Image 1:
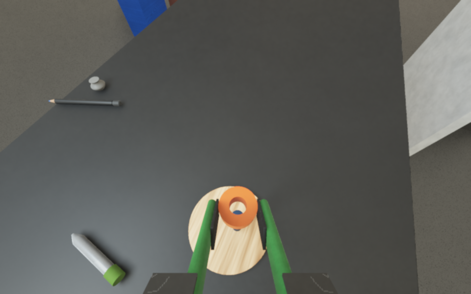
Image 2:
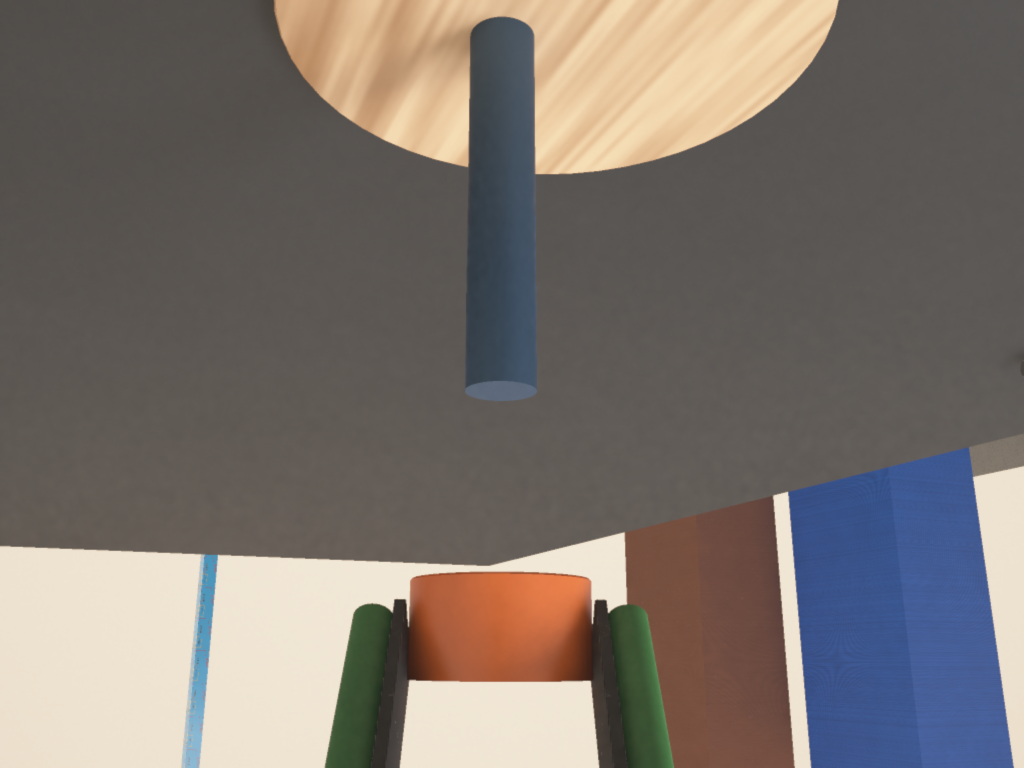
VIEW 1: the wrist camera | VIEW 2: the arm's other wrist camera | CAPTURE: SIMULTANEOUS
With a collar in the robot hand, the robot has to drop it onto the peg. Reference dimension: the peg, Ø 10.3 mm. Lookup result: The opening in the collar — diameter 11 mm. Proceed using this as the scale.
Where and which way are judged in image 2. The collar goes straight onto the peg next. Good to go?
Yes. It's lined up and straight, so push it straight on.
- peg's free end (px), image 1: (237, 216)
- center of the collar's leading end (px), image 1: (237, 209)
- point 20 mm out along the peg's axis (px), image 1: (237, 211)
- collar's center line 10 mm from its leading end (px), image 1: (237, 206)
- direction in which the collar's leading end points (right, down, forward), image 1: [0.00, 0.50, 0.87]
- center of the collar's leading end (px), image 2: (500, 579)
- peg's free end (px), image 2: (500, 391)
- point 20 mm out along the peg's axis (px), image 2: (500, 532)
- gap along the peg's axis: 26.3 mm
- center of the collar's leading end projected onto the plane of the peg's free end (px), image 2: (501, 391)
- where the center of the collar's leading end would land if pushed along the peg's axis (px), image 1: (237, 216)
